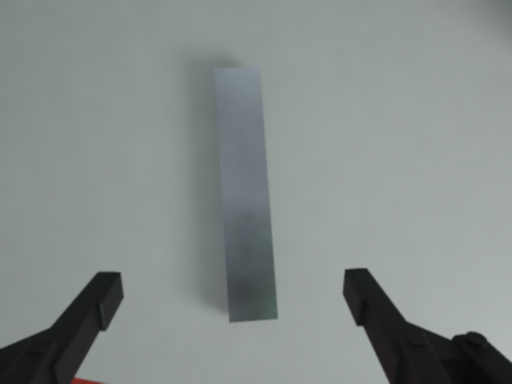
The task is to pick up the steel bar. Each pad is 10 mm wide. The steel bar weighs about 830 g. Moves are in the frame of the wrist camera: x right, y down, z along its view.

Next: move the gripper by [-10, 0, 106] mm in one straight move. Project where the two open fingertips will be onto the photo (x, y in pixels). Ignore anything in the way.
[168, 242] and [288, 240]

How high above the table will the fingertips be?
40 mm

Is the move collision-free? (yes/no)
yes

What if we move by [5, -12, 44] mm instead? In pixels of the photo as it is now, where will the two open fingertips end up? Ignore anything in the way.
[167, 235] and [330, 233]

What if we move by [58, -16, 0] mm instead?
[293, 236] and [511, 233]
